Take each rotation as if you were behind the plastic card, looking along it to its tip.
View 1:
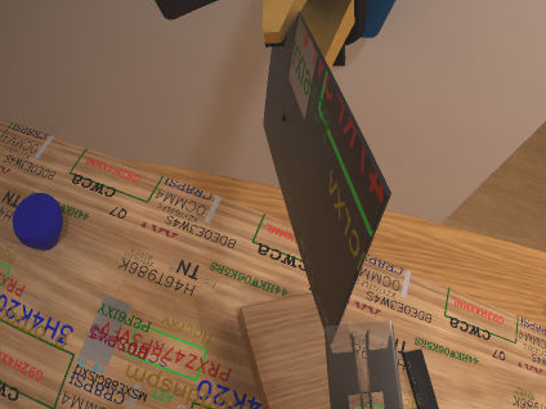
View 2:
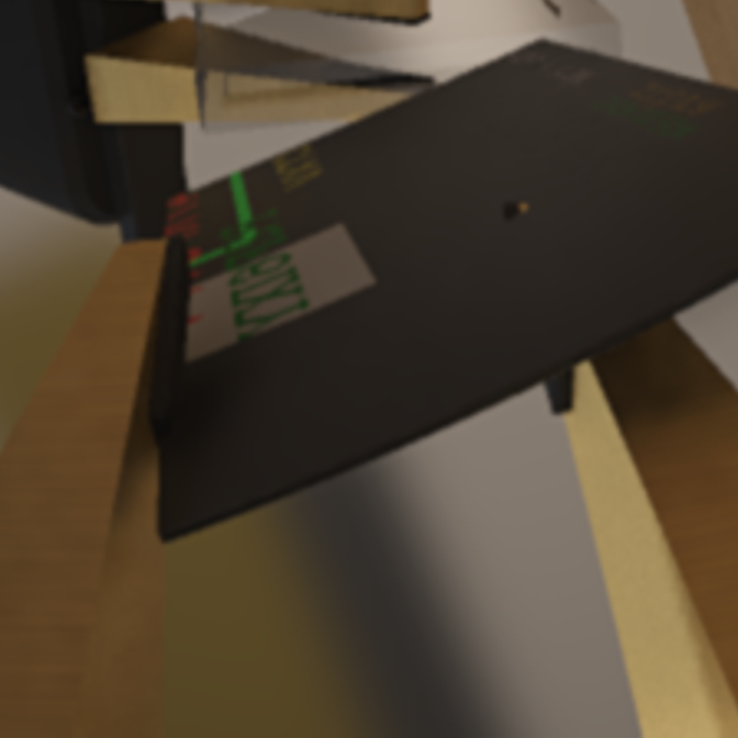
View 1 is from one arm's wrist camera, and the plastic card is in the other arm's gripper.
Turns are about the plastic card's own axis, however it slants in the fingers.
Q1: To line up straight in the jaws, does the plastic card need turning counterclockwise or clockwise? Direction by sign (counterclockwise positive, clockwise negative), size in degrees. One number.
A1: -17

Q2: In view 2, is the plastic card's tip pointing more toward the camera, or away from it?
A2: away

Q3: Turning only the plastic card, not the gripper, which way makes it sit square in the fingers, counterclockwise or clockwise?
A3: clockwise

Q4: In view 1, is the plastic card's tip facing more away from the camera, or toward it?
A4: toward
